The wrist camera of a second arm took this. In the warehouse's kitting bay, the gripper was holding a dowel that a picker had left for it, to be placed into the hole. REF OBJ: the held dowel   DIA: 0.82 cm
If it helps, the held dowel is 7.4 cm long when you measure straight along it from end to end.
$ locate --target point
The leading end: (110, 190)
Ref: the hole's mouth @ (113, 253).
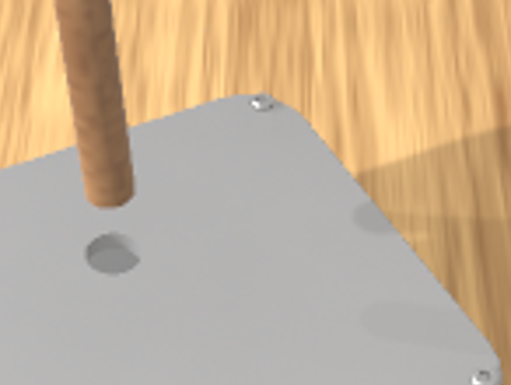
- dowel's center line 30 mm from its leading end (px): (88, 45)
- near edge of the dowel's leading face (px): (110, 208)
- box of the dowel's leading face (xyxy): [85, 173, 135, 208]
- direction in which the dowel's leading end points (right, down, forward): [0.13, 0.69, 0.71]
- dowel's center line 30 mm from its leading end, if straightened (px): (105, 45)
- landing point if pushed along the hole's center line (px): (113, 281)

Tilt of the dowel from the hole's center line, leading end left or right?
right

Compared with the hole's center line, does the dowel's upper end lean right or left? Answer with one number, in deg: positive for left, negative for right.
5

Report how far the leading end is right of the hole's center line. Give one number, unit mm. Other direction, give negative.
0

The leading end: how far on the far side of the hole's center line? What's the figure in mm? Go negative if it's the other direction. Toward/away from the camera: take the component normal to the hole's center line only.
-7

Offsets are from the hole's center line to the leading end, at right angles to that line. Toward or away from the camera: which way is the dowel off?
Toward the camera
